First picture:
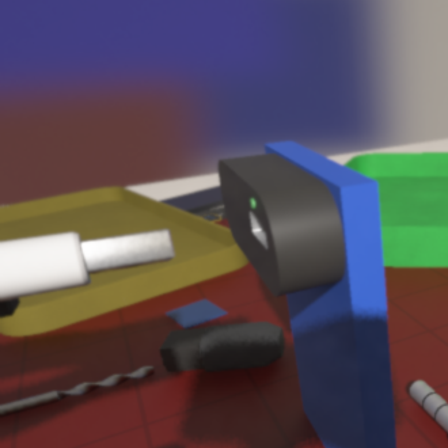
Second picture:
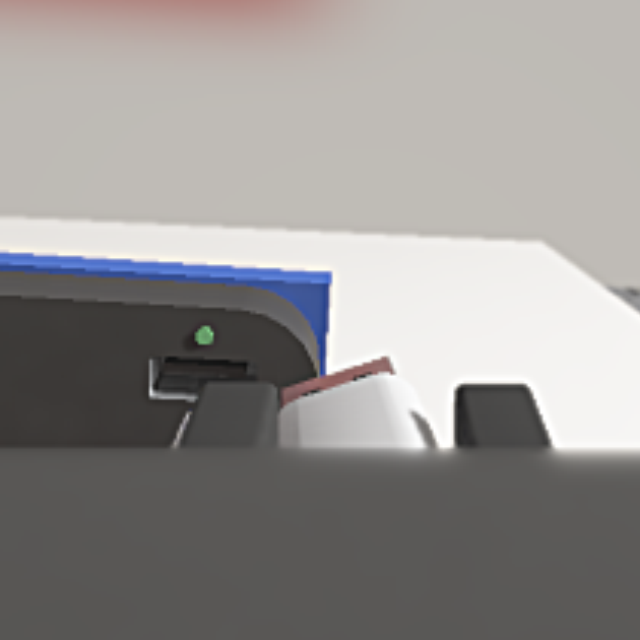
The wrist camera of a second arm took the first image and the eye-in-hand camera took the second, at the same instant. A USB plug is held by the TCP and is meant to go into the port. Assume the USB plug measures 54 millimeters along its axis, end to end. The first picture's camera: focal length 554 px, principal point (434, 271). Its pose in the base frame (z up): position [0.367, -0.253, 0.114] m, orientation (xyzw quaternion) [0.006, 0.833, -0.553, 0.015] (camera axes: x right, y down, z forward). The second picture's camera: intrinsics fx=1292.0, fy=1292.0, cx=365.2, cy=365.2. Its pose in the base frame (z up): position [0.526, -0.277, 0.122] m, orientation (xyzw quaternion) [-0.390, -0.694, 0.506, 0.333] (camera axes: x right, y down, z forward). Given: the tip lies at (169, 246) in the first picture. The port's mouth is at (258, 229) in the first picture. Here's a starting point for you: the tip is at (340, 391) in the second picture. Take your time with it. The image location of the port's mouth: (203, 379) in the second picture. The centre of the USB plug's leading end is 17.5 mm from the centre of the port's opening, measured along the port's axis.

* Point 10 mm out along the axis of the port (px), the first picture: (206, 238)
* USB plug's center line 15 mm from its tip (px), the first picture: (61, 262)
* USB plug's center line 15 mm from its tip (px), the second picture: (349, 431)
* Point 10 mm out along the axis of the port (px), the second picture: (194, 405)
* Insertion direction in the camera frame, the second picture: [-0.03, -0.27, 0.96]
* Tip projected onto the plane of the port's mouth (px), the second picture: (339, 348)
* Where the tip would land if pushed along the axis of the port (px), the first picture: (274, 226)
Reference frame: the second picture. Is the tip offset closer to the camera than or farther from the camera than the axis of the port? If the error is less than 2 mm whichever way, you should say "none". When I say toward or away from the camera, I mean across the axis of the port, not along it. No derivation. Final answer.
Closer
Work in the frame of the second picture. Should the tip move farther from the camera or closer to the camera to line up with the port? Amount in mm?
6.5 mm farther
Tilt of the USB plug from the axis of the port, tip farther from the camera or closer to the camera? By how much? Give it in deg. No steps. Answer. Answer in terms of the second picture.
3° farther
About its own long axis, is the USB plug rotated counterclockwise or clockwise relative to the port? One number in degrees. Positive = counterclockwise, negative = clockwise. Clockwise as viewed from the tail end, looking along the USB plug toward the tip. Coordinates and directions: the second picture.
21
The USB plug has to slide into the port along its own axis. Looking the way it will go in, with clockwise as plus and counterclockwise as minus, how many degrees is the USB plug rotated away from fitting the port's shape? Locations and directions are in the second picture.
-21°
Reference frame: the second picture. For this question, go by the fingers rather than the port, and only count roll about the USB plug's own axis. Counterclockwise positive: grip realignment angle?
-17°
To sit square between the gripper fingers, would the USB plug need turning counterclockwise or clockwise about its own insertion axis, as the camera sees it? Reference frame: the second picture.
Clockwise
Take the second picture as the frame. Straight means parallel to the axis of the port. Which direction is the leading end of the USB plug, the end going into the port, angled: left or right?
left
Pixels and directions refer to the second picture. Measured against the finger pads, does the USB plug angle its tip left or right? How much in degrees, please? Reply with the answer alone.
4° left
